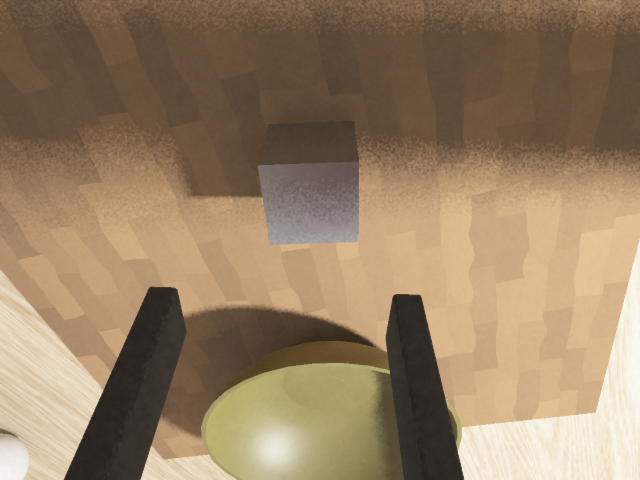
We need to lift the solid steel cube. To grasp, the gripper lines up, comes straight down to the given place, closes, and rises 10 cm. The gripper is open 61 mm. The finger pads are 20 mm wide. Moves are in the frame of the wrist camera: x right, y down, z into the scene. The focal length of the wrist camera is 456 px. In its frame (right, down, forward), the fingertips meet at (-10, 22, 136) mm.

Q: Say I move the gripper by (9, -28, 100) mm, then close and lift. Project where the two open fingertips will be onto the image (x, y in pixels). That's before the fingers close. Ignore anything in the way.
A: (259, 226) and (377, 230)

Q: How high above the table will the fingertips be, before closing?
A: 24 mm

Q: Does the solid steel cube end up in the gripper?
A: Yes

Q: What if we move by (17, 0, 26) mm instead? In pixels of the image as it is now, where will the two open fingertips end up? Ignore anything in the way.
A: (251, 298) and (424, 303)

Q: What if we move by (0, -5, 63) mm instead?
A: (226, 276) and (366, 281)

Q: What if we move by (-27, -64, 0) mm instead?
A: (92, 95) and (297, 102)

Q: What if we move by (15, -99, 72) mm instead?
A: (263, 67) and (397, 71)
